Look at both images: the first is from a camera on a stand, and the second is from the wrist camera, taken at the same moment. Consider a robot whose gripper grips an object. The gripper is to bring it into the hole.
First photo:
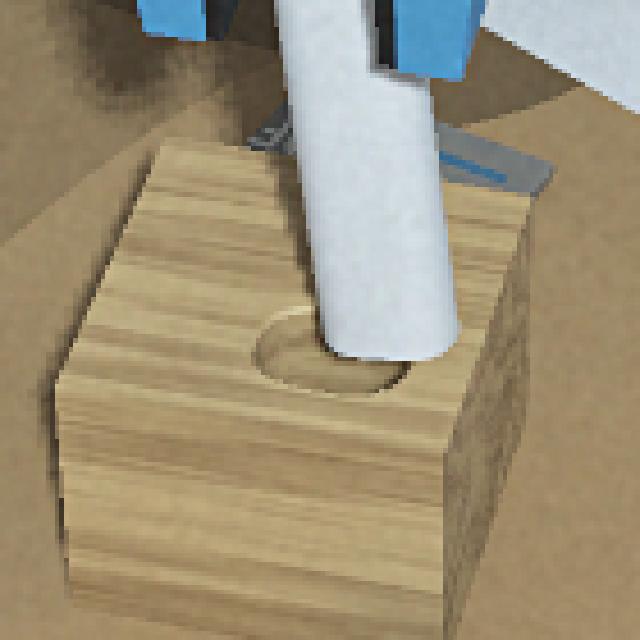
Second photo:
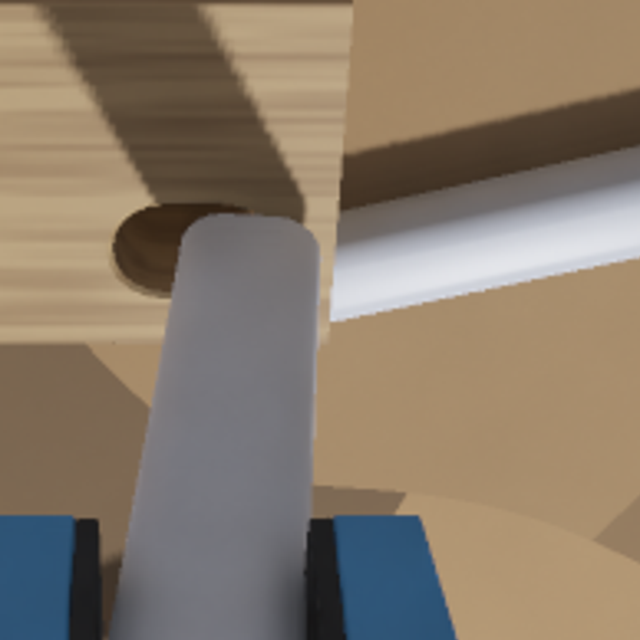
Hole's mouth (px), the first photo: x=331, y=350
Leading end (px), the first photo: x=391, y=330
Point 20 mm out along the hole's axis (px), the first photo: x=328, y=195
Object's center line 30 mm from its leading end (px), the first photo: x=357, y=80
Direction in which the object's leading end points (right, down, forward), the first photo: [0.11, 0.79, 0.60]
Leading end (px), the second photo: x=250, y=253
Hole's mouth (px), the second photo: x=190, y=251
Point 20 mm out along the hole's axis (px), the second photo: x=195, y=388
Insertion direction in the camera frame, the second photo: [0.00, -0.51, 0.86]
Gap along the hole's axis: 2.5 mm
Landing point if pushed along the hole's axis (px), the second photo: x=248, y=238
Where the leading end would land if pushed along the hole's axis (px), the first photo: x=391, y=349
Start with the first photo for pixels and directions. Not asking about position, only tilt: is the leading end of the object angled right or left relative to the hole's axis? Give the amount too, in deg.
Right, 6 deg
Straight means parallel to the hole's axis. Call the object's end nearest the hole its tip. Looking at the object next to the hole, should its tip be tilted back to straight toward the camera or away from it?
Its tip should be tilted back away from the camera.
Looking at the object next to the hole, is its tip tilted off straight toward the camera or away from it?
Its tip is tilted off toward the camera.
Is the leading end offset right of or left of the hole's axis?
Right
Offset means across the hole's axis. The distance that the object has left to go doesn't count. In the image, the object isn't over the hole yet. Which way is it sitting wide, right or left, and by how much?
Right, 5.7 mm
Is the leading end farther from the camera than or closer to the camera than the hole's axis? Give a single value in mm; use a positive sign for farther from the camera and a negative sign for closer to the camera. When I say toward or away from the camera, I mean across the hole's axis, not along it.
0.0
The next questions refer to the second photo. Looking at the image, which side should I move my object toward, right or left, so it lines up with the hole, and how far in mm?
Left, 5.6 mm
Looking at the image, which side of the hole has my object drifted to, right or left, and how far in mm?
Right, 5.6 mm
